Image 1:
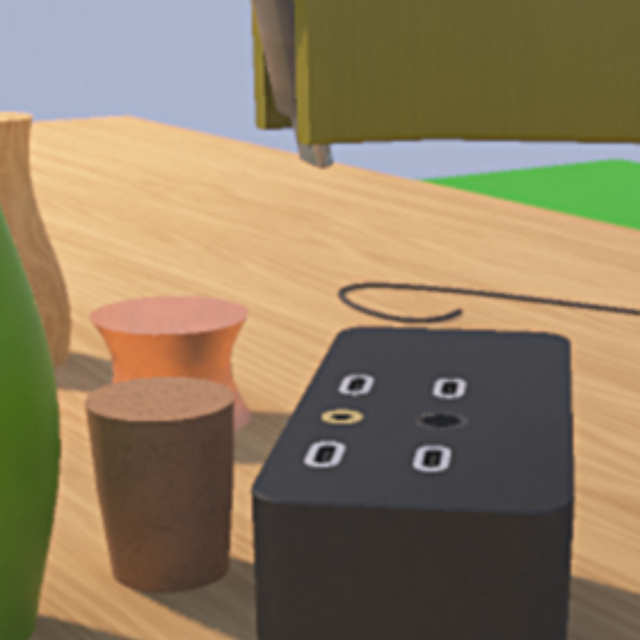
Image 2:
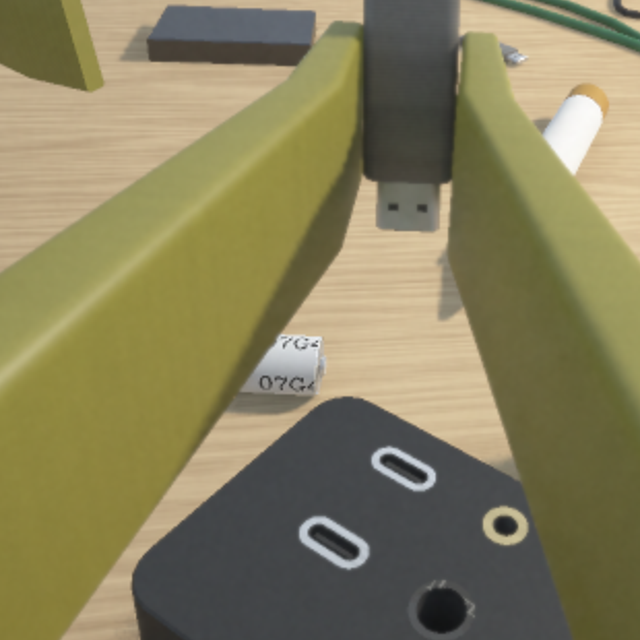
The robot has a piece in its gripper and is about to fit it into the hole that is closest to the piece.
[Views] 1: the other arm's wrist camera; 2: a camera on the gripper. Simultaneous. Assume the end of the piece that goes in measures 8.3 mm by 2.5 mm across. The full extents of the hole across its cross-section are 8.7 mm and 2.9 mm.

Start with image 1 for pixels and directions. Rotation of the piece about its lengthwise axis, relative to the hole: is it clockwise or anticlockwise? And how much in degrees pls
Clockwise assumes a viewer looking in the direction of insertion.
Anticlockwise, 31°
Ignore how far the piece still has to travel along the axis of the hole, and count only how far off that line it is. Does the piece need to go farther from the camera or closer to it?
Farther from the camera, by 1.2 mm.
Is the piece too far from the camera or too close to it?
Too close to the camera, by 1.2 mm.
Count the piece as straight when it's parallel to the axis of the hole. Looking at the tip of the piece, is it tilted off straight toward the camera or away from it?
Away
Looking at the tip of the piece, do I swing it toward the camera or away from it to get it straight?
Toward
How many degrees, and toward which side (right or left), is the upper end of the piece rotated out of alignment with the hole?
11° to the left
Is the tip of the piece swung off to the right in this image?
Yes.
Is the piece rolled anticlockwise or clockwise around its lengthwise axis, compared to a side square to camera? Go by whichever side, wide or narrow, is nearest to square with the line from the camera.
Anticlockwise
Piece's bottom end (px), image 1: (316, 162)
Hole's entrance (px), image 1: (325, 454)
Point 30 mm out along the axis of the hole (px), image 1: (321, 256)
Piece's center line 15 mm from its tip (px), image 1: (294, 51)
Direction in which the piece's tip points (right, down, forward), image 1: [0.16, 0.85, 0.50]
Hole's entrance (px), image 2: (403, 468)
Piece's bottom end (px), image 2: (407, 228)
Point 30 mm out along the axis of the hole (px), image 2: (410, 313)
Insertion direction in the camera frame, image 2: [-0.08, 0.87, 0.49]
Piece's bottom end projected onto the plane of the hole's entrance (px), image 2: (397, 464)
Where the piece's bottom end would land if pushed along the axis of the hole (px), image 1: (322, 456)
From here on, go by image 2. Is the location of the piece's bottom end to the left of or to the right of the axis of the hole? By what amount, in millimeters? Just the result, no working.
Left, 0.9 mm
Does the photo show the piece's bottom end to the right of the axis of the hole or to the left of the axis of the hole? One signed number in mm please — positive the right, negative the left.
-0.9
